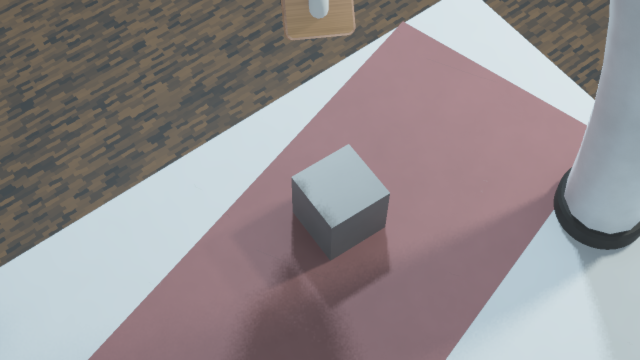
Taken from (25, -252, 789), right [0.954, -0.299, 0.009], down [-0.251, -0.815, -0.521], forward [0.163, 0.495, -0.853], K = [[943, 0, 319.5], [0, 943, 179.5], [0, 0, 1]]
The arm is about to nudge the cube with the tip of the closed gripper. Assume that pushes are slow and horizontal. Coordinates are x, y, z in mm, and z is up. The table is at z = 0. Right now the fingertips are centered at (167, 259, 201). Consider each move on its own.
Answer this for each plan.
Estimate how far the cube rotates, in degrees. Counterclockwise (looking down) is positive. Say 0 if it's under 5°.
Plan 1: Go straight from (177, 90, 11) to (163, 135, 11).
-28
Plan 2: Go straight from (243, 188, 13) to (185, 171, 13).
41
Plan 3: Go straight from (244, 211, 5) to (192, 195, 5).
6
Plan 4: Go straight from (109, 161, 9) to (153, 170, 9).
-29
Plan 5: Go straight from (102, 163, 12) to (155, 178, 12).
-36
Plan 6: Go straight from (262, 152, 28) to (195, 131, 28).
-43
